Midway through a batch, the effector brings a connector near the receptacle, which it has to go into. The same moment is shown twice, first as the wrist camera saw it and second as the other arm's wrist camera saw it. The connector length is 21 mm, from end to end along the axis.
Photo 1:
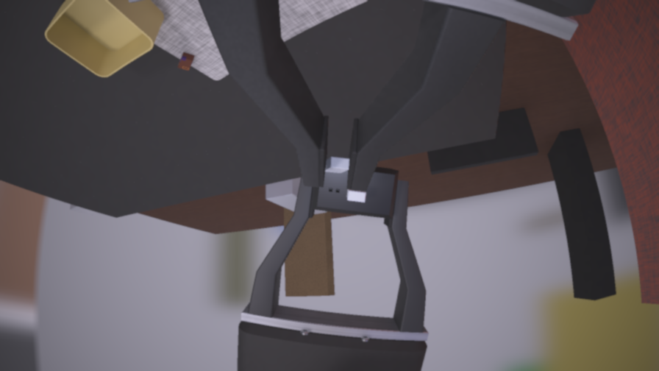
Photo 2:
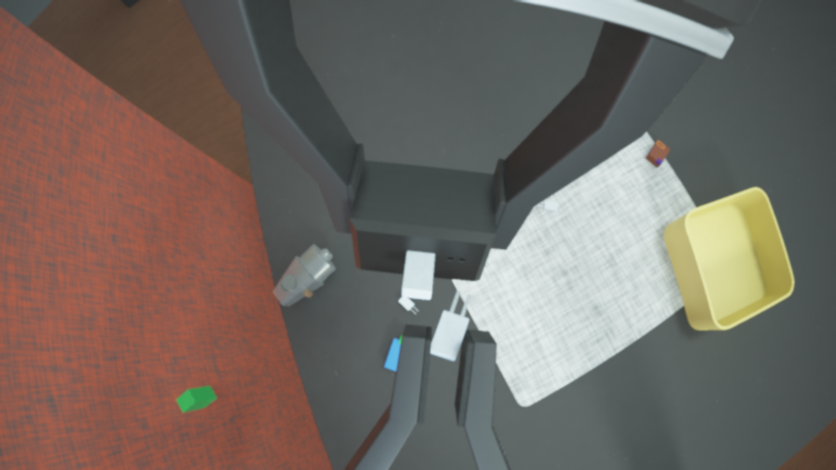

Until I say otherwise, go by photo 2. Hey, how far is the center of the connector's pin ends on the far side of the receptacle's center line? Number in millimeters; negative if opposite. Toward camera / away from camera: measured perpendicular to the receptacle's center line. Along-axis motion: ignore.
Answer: 10.5
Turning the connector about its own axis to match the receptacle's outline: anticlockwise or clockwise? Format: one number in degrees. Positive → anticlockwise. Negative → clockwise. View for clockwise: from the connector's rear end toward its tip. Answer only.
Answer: -2
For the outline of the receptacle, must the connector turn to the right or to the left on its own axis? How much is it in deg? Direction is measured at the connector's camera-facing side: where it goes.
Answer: 2 degrees right
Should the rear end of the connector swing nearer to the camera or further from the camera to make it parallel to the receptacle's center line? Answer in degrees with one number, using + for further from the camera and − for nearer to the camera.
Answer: -11
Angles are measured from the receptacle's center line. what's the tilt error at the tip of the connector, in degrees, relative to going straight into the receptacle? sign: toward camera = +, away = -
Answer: +11°
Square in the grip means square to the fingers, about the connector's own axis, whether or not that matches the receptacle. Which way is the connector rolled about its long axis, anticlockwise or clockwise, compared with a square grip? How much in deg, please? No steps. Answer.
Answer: 2 degrees anticlockwise
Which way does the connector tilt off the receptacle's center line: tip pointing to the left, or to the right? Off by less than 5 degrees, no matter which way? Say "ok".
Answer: Right
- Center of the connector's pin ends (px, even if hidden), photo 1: (328, 169)
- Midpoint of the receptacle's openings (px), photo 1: (334, 190)
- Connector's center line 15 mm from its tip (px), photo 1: (336, 165)
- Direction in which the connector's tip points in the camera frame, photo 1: [-0.25, 0.09, 0.96]
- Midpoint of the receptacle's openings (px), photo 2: (456, 259)
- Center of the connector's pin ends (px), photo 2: (464, 293)
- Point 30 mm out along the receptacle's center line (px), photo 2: (451, 355)
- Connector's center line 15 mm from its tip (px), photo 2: (448, 338)
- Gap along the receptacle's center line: 5.4 mm
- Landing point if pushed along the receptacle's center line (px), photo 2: (464, 278)
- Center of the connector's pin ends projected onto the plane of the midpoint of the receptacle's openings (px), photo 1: (328, 169)
